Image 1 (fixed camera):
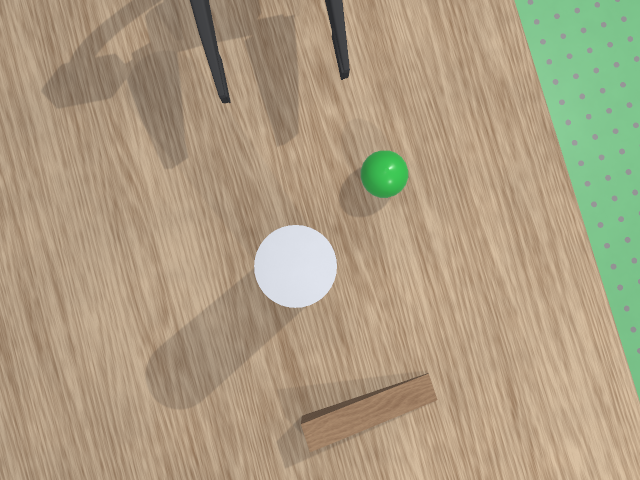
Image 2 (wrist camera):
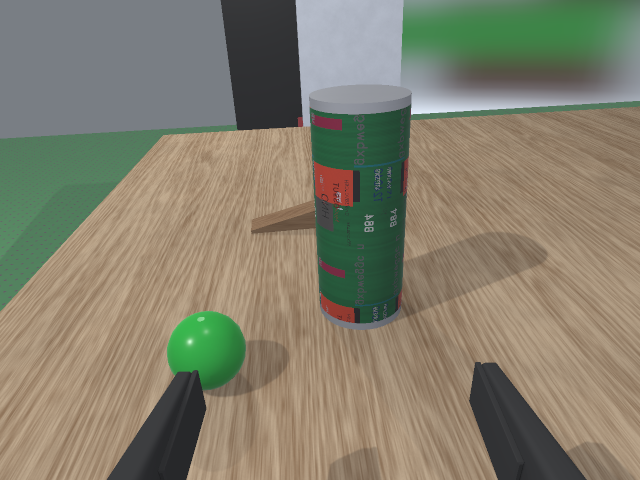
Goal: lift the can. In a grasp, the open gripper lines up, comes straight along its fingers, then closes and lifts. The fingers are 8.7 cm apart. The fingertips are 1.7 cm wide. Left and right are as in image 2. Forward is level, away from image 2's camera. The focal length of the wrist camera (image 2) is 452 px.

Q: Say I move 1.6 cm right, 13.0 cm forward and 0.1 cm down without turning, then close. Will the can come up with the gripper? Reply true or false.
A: true

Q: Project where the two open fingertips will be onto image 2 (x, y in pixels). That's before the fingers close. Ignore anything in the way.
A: (282, 218) and (432, 212)

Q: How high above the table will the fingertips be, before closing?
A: 6.6 cm

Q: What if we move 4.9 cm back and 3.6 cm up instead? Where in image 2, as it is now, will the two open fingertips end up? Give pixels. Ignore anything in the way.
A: (112, 448) and (571, 436)

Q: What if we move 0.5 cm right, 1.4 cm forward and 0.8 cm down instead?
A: (229, 374) and (472, 367)
